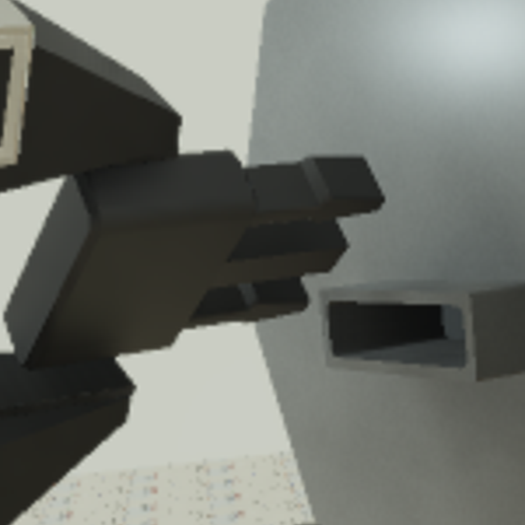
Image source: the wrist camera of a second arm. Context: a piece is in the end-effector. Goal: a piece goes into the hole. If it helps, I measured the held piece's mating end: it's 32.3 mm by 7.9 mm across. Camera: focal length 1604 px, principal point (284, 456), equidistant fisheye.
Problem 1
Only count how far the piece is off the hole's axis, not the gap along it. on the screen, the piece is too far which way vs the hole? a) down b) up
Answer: b

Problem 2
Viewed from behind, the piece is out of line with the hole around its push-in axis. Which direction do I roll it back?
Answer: Clockwise

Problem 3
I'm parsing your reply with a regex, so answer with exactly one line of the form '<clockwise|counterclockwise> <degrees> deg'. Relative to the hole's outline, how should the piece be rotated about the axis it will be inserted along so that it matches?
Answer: clockwise 34.1 deg

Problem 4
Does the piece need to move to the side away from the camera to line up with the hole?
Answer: No

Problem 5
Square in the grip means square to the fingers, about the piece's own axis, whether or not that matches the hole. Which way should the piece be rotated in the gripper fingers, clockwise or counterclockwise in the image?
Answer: Counterclockwise

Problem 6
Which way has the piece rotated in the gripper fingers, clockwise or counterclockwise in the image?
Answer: Clockwise
